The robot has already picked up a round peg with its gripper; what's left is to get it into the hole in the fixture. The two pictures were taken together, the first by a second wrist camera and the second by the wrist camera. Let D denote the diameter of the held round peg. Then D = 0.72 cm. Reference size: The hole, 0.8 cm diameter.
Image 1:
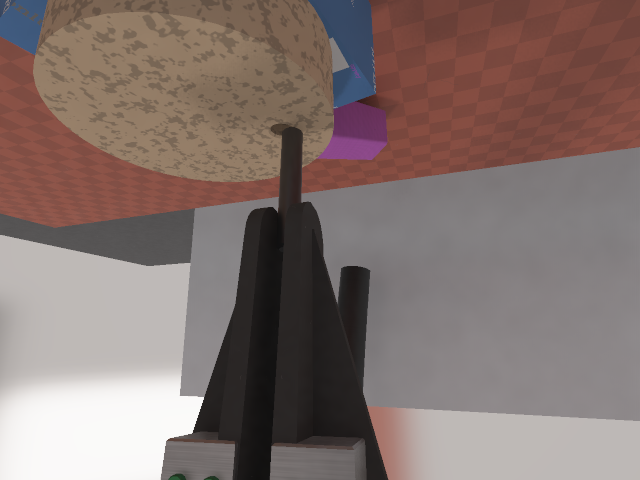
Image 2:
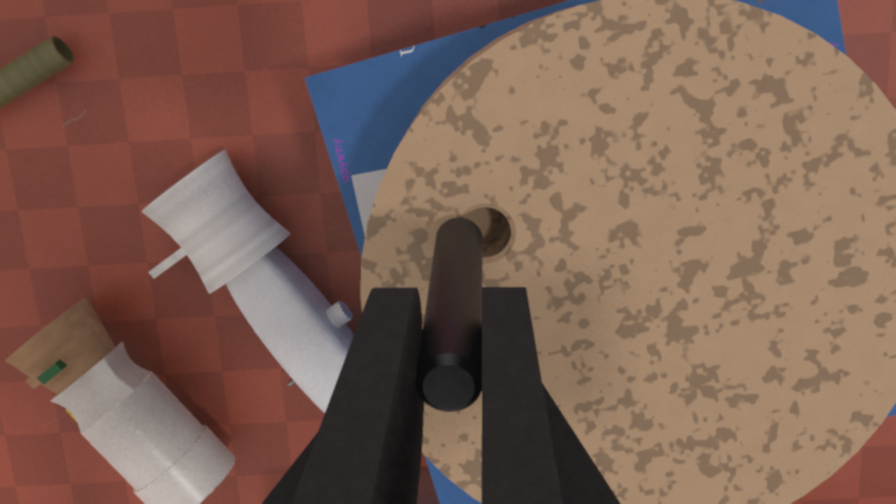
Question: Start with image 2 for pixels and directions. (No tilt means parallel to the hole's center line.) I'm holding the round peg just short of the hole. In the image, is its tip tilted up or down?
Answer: Up
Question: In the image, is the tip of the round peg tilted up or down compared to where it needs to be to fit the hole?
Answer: up
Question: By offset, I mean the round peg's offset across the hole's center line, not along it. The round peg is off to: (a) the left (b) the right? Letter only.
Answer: a
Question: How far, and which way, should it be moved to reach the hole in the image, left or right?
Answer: 4.0 mm right
